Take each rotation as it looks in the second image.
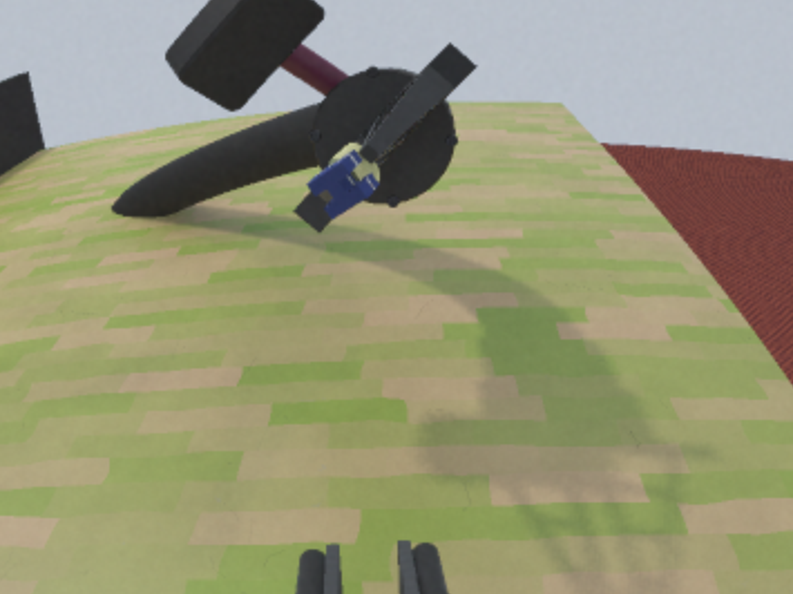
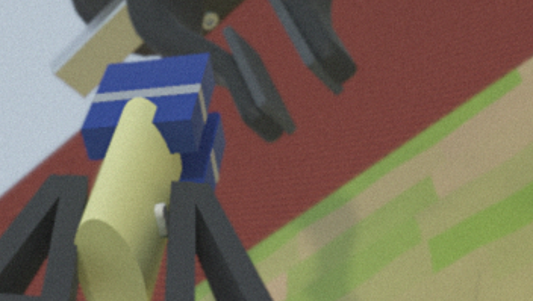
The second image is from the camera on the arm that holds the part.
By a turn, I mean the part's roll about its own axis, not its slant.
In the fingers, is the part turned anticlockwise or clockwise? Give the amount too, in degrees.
anticlockwise, 14.7°
